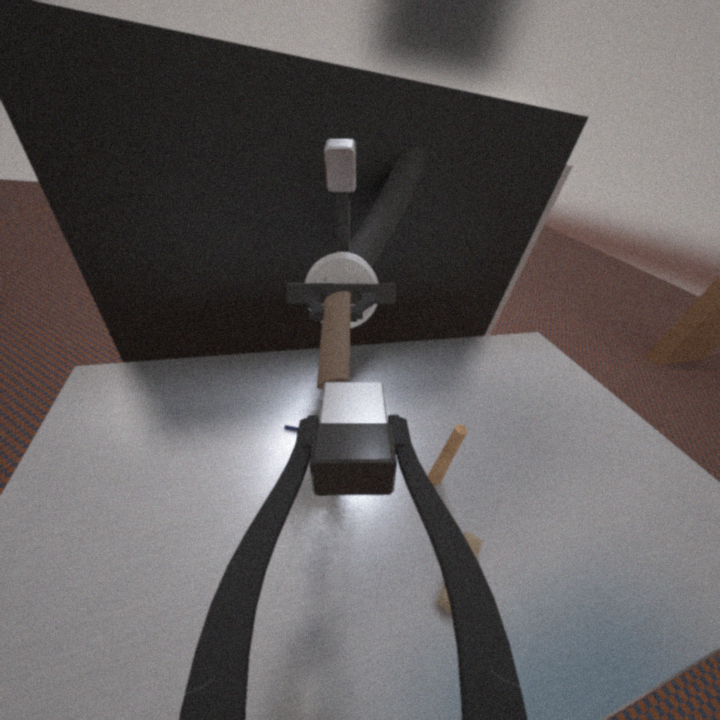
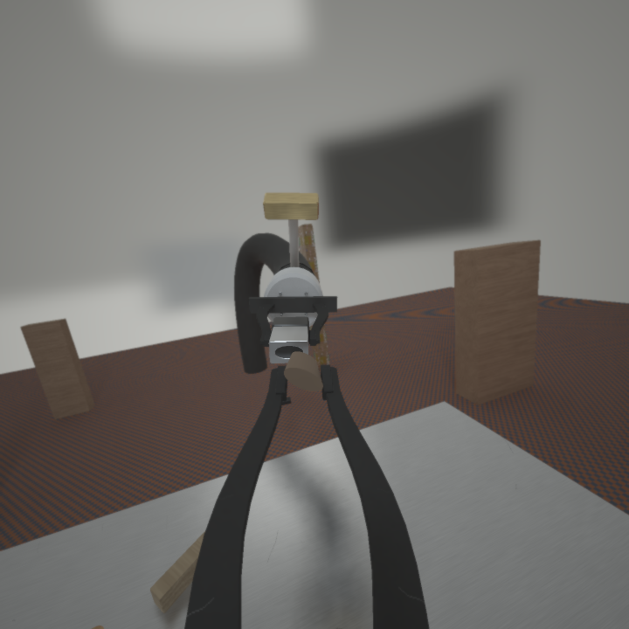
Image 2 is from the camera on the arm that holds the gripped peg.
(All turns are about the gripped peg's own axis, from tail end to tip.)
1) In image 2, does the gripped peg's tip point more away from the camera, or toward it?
Away
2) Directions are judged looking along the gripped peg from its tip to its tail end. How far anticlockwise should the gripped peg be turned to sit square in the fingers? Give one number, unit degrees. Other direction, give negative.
-25
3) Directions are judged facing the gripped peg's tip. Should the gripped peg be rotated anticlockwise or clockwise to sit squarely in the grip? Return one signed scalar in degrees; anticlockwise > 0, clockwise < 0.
-25
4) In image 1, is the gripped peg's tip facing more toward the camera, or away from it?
Toward
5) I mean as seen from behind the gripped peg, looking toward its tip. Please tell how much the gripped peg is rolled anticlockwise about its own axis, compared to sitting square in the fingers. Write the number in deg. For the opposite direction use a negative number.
-25
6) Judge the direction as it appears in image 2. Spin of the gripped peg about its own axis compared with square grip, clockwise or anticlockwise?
Clockwise
